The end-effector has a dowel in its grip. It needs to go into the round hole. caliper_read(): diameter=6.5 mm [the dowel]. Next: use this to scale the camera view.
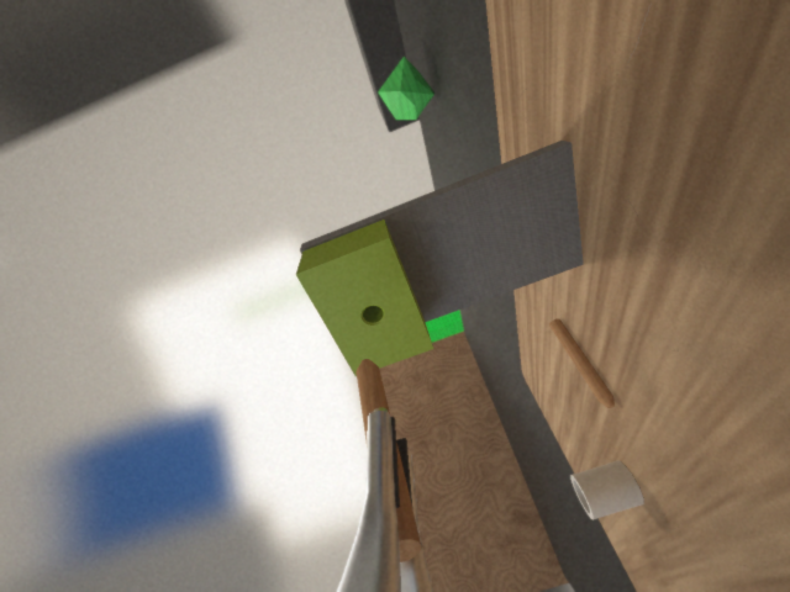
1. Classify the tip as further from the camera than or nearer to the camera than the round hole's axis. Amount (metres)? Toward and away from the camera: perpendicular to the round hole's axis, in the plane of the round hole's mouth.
0.0010 m further

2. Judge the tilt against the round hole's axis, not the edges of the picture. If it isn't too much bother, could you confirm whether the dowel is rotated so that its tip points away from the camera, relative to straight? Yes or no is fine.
Yes

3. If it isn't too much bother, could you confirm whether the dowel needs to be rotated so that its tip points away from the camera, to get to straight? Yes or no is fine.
No

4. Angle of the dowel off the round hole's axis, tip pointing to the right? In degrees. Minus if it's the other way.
-5

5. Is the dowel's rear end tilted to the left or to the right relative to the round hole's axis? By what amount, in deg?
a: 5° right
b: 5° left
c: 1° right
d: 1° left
a
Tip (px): [366, 363]
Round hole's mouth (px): [373, 315]
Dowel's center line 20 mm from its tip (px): [376, 415]
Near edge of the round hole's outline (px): [372, 306]
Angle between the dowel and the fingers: 9°
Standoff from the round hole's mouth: 0.0233 m
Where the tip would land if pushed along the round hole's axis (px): [363, 318]
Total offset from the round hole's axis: 0.0034 m
